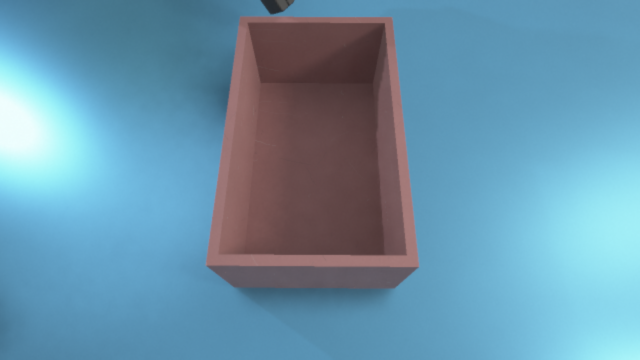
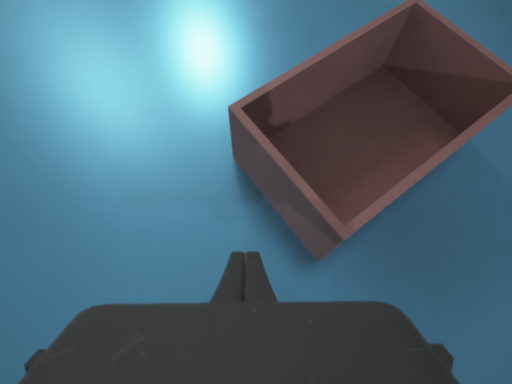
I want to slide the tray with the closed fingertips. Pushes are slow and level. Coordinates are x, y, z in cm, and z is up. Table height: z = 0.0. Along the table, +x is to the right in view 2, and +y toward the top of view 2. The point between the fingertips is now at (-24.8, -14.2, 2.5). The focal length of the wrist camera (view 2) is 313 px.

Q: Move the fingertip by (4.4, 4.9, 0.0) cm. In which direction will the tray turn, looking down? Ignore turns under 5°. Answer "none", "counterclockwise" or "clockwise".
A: none

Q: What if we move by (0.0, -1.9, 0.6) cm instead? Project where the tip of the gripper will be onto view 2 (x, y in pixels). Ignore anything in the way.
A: (244, 311)

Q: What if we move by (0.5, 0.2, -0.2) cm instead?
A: (256, 261)

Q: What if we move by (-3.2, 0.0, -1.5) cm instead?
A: (179, 269)

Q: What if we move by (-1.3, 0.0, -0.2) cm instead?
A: (214, 266)

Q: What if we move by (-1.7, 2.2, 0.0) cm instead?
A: (209, 216)
